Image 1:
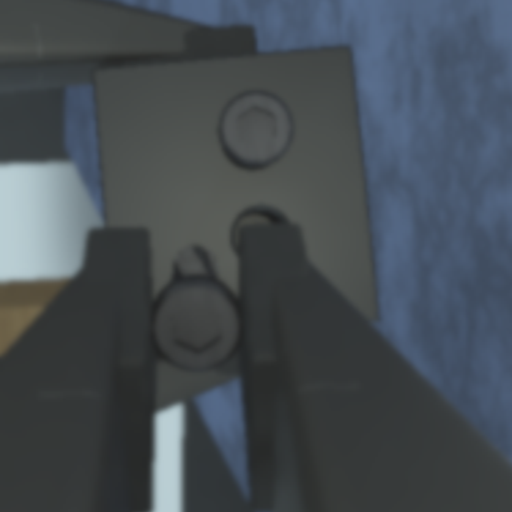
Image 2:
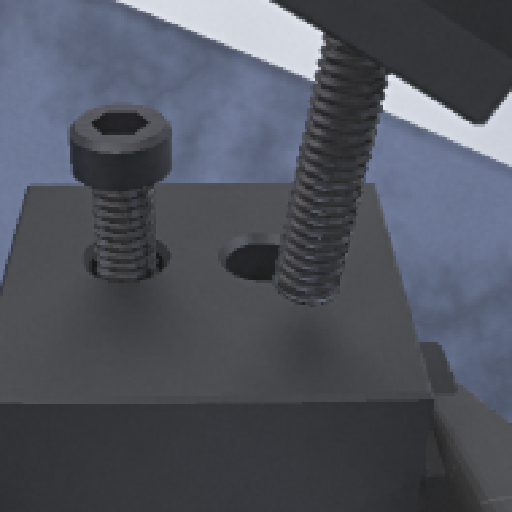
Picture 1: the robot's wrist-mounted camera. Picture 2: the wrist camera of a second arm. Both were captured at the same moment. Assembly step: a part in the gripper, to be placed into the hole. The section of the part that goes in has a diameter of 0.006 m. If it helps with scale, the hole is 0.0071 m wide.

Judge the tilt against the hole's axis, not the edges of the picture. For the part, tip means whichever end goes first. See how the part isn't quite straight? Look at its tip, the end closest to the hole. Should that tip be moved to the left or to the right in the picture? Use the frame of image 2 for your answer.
Right
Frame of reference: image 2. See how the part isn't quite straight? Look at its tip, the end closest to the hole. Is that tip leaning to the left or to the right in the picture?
Left
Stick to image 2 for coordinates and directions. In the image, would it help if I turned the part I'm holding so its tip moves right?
Yes
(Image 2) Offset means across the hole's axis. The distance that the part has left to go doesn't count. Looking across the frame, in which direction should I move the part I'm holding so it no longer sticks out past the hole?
To the left.
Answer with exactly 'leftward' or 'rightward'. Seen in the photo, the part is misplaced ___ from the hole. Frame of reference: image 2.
rightward
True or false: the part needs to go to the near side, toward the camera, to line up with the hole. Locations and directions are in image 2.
False
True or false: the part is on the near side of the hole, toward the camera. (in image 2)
True
